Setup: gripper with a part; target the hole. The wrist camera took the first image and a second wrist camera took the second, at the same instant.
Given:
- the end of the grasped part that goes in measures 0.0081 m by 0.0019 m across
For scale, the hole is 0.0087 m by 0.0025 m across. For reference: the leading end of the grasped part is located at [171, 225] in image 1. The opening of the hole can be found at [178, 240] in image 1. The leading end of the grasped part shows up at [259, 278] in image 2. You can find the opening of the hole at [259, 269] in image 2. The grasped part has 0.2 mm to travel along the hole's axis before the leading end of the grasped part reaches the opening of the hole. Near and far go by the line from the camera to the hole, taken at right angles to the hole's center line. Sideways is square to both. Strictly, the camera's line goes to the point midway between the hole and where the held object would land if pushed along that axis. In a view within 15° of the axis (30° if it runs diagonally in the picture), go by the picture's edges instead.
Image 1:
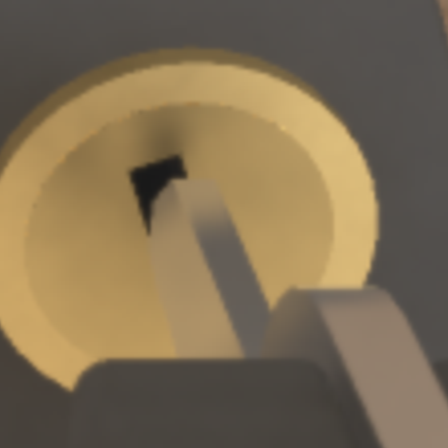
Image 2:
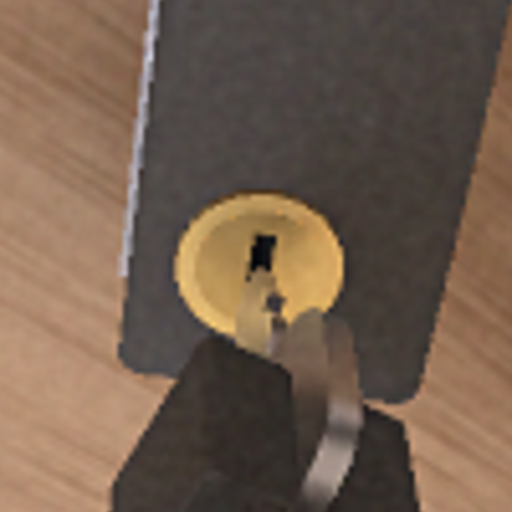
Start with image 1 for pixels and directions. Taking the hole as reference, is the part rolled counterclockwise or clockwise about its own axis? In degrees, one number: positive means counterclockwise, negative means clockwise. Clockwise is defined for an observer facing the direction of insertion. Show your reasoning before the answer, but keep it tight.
Across its tip, its midline runs from [150, 225] to [192, 225]
Matched to the hole, that would run from [151, 231] to [191, 219]
So it's rolled about 20° clockwise
Answer: -20
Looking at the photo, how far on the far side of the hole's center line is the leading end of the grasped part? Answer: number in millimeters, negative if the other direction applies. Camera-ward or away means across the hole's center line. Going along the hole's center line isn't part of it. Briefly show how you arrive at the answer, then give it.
Image 1: tip at [171, 225], hole at [178, 240]
Image 2: tip at [259, 278], hole at [259, 269]
Let g be the gap along the axis, d the offset away from image 1's camera, and s the offset to the right in image 1
s ≈ 0.0 mm
In image 1 it looks -0.8 mm out along the axis: 0.52 g + 0.86 d = -0.8
In image 2 it looks 0.9 mm out along the axis: 0.49 g - 0.87 d - 0.09 s = 0.9
Solving: g = 0.1 mm, d = -1.0 mm
Answer: -1.0
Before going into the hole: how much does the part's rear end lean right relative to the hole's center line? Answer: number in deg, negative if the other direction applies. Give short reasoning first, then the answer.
Tip at [171, 225]
10 mm back along its center line: [217, 341]
If it were straight, that would be at [218, 337]
The difference has a component of 2.3 px left
At about 23.83 px/mm, that's 2.3 / 23.83 = 0.1 mm
Its rear end leans asin(0.1 / 10) = 1° that way, so its tip points right
Answer: -1
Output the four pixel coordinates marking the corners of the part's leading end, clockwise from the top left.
[153, 202], [194, 202], [189, 248], [148, 248]
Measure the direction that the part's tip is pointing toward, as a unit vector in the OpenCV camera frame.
[0.00, -0.44, 0.90]
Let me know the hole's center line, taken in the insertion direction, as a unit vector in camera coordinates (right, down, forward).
[0.00, -0.43, 0.91]
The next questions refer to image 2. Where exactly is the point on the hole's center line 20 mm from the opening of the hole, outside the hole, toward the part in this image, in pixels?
[263, 371]
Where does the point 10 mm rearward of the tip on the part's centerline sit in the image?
[262, 325]
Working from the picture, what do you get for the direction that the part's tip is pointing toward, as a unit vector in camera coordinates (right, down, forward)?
[0.03, -0.56, 0.83]
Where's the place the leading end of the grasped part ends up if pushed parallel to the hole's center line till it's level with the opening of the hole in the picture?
[259, 277]
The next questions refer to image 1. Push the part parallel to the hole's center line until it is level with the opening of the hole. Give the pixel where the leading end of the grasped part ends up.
[170, 223]
